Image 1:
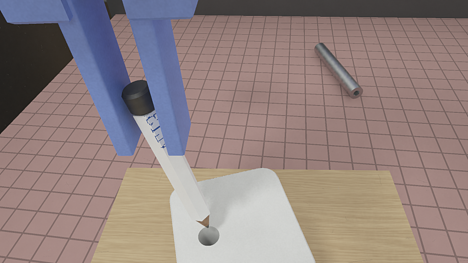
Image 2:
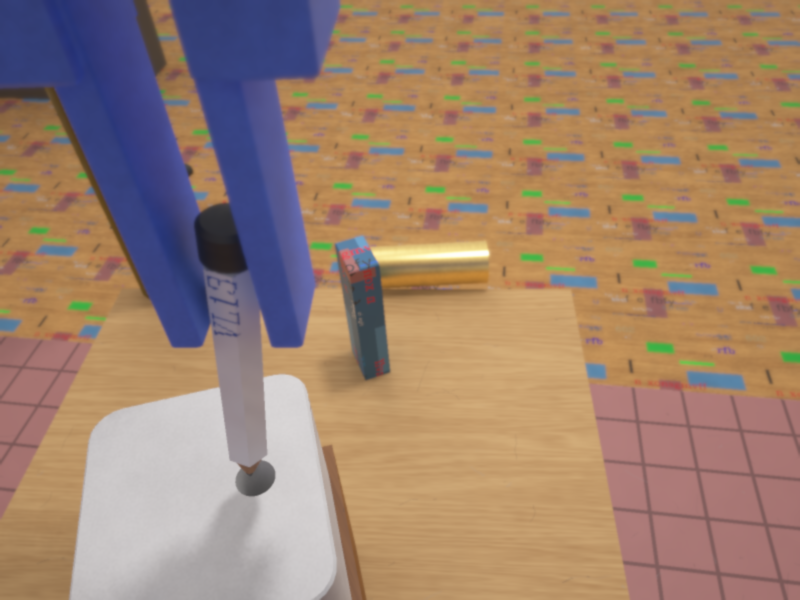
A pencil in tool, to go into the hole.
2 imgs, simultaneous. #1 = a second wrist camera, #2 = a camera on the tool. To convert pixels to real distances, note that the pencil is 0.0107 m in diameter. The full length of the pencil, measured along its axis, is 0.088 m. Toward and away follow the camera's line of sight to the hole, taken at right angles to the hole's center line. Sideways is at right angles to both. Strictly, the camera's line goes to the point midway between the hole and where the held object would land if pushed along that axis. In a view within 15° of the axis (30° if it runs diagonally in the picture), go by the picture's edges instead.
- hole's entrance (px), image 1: (208, 235)
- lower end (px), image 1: (207, 227)
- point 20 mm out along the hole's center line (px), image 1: (204, 214)
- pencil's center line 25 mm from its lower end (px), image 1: (192, 198)
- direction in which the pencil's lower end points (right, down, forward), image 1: [0.23, 0.73, 0.65]
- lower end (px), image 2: (250, 474)
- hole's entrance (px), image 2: (255, 477)
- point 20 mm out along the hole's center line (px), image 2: (238, 437)
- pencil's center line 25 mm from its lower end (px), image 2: (245, 423)
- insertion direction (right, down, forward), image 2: [0.05, 0.71, 0.71]
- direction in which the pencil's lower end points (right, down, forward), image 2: [-0.12, 0.69, 0.72]
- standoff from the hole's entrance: 5.2 mm
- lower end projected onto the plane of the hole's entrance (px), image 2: (254, 484)
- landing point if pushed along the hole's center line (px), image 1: (208, 232)
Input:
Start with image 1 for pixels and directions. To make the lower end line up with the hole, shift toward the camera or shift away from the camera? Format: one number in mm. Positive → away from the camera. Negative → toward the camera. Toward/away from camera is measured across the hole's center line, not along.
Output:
-1.9
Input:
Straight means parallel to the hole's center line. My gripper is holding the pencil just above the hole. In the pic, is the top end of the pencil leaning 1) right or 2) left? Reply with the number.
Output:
2
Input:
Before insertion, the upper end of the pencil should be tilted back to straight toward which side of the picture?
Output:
Right
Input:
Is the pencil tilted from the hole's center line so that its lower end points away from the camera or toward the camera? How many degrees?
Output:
toward, 4°
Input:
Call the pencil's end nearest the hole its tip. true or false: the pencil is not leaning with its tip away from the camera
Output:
true
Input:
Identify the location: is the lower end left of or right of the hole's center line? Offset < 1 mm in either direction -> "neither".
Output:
neither
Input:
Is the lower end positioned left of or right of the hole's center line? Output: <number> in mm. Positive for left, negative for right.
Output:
-0.4
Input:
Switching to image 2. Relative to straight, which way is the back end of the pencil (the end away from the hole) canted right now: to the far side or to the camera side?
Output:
Camera side
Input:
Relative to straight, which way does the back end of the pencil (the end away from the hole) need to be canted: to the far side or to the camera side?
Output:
Far side
